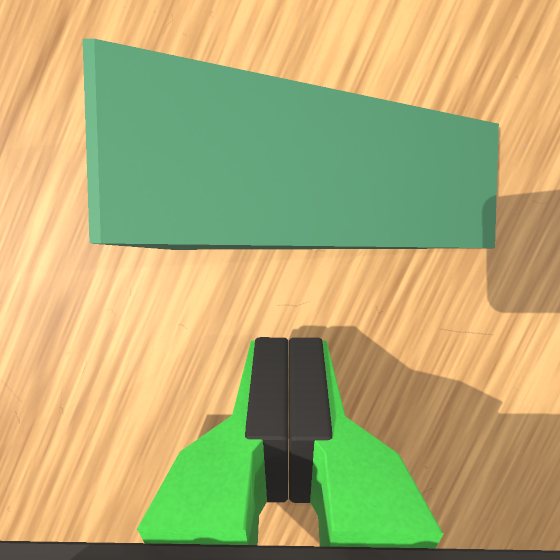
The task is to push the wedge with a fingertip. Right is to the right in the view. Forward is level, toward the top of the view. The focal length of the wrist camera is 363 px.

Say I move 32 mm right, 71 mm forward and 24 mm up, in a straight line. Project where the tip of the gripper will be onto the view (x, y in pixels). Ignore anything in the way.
(452, 46)

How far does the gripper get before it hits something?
About 27 mm
